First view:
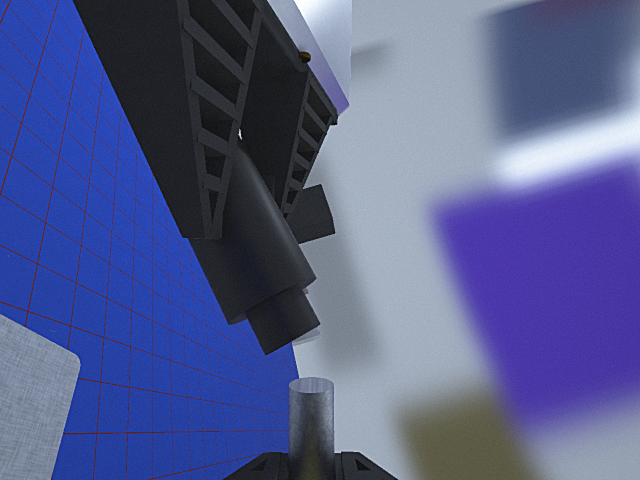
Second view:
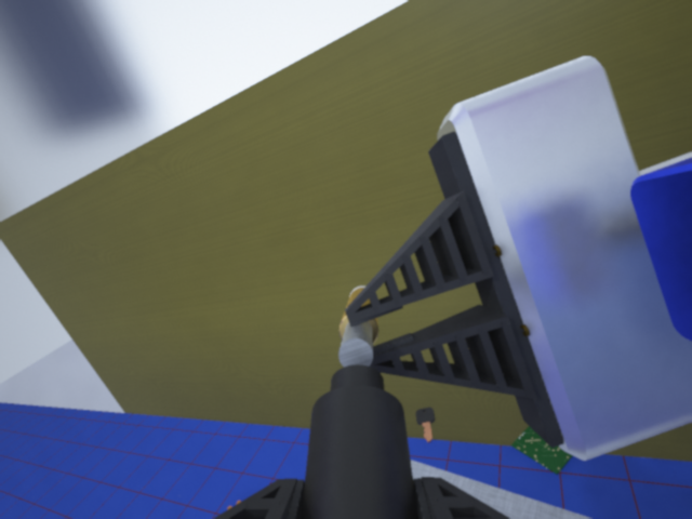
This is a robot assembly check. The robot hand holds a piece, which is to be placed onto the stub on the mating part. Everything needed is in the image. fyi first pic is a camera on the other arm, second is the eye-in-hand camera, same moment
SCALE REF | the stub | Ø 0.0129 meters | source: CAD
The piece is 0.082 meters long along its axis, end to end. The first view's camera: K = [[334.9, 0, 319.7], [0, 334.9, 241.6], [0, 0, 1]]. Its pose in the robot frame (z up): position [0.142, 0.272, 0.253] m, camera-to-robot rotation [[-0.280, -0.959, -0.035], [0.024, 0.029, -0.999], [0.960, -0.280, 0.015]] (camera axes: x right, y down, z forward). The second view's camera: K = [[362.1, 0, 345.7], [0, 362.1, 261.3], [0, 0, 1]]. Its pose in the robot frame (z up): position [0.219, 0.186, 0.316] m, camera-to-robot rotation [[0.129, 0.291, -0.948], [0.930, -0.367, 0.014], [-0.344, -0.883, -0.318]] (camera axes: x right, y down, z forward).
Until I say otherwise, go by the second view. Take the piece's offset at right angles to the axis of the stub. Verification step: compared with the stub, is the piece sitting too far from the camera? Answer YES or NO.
YES
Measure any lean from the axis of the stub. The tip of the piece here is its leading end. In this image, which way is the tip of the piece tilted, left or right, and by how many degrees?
Left, 5.6 degrees
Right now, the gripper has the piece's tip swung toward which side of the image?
Left
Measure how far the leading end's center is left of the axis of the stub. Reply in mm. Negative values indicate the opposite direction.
-1.6
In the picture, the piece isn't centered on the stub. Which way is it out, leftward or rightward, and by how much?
Rightward, 1.6 mm
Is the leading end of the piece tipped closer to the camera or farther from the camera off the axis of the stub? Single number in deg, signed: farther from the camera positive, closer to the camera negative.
-29.2
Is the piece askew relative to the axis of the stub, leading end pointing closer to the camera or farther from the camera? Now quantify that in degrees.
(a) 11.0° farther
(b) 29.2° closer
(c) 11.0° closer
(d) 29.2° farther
b
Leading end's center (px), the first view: (293, 339)
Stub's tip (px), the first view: (311, 384)
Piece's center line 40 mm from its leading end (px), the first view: (234, 222)
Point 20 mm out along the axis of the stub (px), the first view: (311, 313)
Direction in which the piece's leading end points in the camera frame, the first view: [0.48, 0.86, -0.19]
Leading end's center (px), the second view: (357, 381)
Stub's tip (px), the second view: (355, 355)
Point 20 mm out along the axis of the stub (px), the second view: (353, 375)
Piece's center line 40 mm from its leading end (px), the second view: (359, 514)
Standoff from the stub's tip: 12.4 mm
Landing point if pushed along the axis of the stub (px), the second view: (358, 368)
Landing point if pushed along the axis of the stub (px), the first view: (293, 383)
